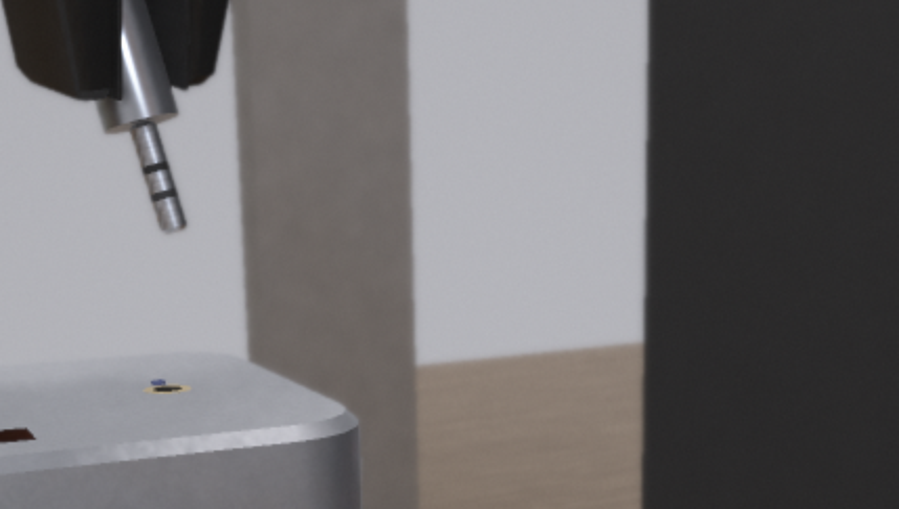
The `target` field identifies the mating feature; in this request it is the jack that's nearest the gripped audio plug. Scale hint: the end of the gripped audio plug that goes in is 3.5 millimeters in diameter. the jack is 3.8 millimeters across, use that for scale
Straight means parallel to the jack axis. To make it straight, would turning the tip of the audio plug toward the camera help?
No

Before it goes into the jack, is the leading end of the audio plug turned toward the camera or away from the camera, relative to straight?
toward

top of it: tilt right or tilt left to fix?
right

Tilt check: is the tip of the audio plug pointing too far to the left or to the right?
right

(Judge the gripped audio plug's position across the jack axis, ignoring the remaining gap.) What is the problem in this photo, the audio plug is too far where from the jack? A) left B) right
B

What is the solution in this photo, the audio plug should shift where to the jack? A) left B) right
A

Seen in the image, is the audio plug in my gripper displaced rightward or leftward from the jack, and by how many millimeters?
Rightward, 2.2 mm

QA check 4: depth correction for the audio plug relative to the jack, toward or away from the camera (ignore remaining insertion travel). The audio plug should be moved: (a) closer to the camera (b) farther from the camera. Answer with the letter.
b

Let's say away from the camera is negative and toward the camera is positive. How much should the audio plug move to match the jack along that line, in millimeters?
-2.4 mm

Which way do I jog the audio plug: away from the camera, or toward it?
away
